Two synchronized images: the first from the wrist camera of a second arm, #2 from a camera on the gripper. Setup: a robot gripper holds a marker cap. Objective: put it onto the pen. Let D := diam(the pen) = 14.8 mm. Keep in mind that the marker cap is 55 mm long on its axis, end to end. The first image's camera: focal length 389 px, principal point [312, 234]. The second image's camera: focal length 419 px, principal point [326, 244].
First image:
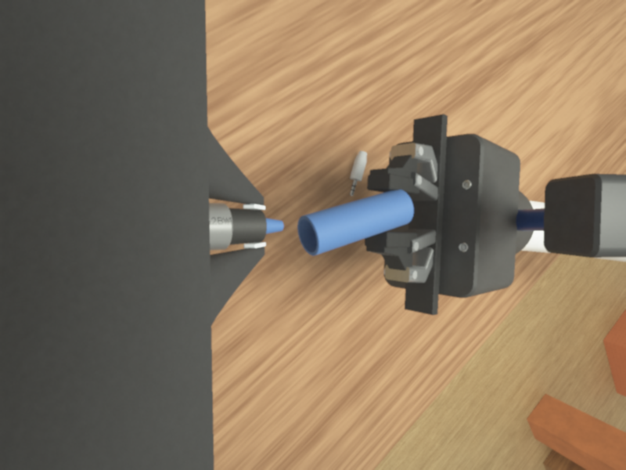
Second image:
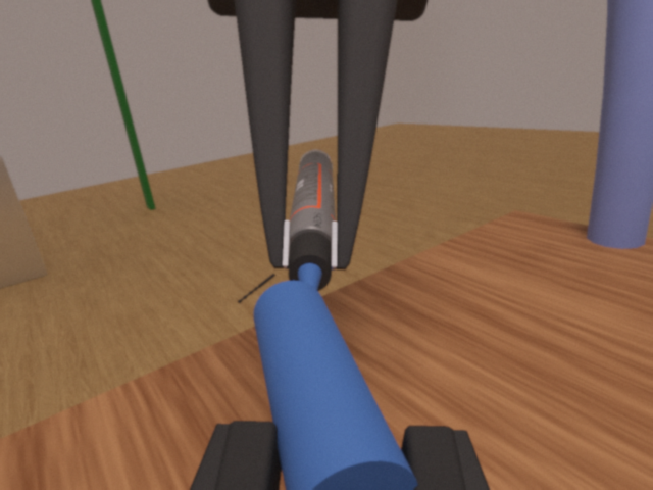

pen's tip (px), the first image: [281, 225]
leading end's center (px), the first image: [307, 236]
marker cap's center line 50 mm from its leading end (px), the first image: [393, 209]
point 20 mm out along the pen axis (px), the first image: [319, 225]
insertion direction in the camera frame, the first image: [-0.83, 0.02, -0.55]
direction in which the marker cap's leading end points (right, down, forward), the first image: [-0.85, 0.27, -0.46]
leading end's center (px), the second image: [289, 312]
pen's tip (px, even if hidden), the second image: [308, 292]
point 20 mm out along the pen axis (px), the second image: [306, 337]
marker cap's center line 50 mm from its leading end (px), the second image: [347, 481]
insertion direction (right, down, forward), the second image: [-0.01, -0.44, 0.90]
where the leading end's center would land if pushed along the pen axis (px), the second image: [292, 286]
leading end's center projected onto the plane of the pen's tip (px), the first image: [283, 236]
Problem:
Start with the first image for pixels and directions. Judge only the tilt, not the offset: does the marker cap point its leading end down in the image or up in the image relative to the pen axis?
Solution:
down
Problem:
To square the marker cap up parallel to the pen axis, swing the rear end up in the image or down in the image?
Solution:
down
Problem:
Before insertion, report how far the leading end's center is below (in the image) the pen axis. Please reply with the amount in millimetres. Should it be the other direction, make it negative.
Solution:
4.6
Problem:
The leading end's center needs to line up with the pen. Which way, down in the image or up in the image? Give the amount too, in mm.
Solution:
up, 4.6 mm
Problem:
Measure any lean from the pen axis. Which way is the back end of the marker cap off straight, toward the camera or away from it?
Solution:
Toward the camera, by 5°.
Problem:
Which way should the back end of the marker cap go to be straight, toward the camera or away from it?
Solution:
Away from the camera, by 5°.
